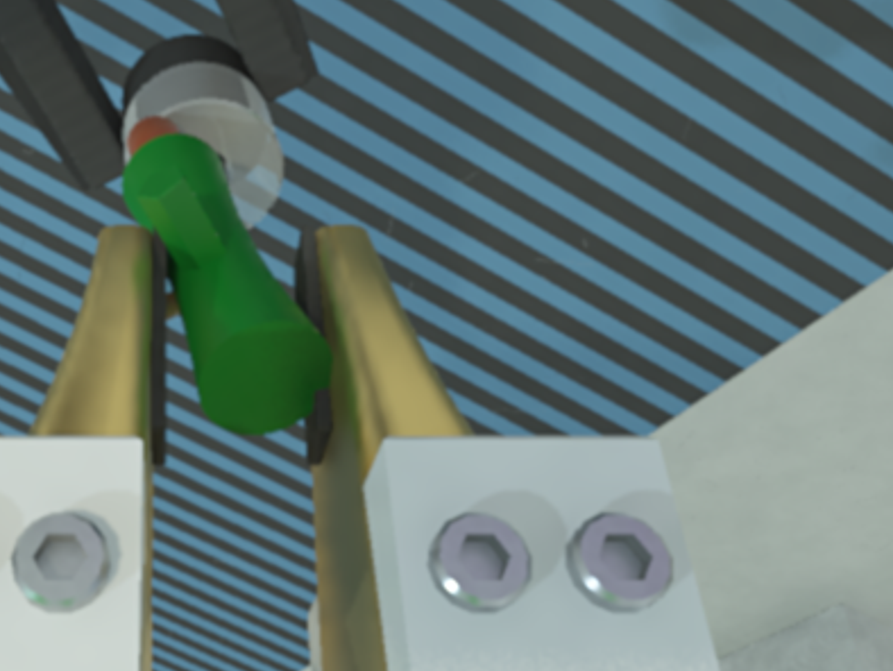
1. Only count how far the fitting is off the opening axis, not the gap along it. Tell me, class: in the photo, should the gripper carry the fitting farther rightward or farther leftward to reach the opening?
It should carry it farther rightward.
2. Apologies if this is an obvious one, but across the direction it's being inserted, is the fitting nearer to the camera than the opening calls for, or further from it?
nearer
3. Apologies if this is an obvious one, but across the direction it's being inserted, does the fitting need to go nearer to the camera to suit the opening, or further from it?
further
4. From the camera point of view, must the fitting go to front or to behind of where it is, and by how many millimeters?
To behind, 6.4 mm
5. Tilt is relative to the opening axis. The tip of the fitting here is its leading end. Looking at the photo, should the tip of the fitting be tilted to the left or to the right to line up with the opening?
To the right.
